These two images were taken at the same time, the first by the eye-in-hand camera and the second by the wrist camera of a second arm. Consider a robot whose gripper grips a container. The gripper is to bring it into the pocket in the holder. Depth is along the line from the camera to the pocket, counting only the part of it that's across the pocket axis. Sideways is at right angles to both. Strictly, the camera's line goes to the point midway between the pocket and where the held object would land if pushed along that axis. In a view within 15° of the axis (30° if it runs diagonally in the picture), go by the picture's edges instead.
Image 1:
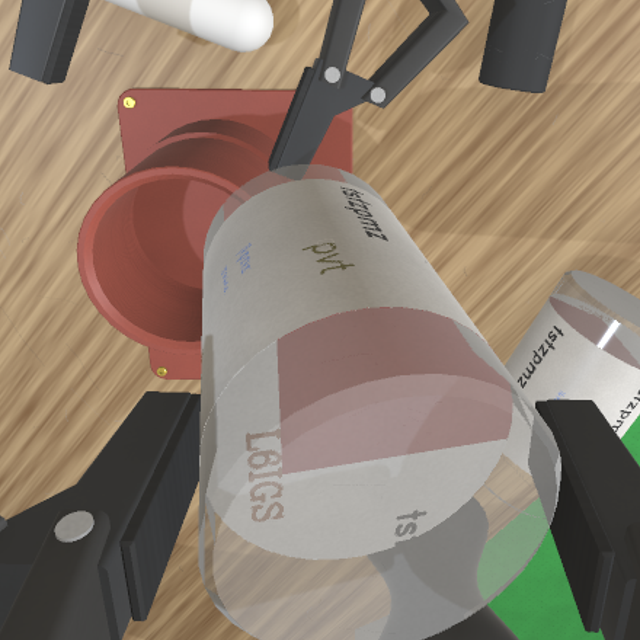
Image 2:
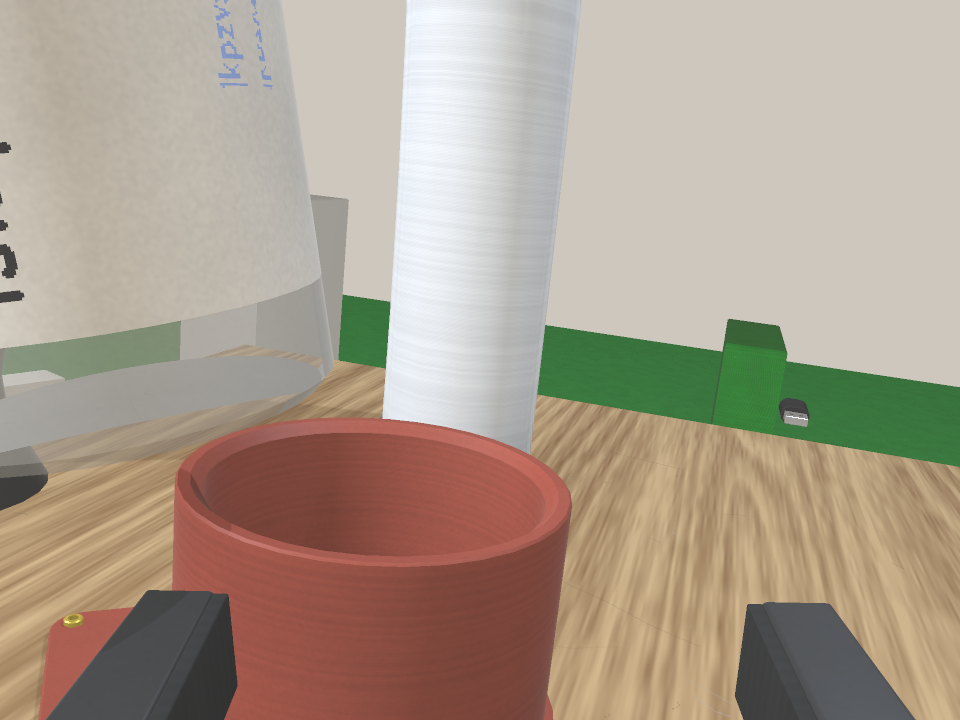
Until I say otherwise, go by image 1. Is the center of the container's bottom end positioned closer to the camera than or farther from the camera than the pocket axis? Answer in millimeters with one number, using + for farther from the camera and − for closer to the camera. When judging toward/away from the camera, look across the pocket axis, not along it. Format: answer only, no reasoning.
-25.7
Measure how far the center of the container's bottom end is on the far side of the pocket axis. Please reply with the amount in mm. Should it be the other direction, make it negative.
-25.7
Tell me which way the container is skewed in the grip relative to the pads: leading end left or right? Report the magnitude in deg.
Left, 14°
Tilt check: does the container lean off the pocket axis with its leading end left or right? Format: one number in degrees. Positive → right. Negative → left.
-12
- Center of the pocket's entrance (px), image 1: [182, 267]
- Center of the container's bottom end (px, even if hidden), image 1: [303, 254]
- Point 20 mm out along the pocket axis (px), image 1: [165, 295]
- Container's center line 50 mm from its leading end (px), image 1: [335, 354]
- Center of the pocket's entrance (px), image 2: [379, 475]
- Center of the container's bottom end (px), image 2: [129, 404]
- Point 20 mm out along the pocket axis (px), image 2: [388, 362]
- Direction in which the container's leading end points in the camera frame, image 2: [0.10, 0.97, 0.24]
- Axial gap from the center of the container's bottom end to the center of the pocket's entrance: 16.6 mm
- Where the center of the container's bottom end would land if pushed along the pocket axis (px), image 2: [128, 516]
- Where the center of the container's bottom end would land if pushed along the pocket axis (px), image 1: [306, 234]
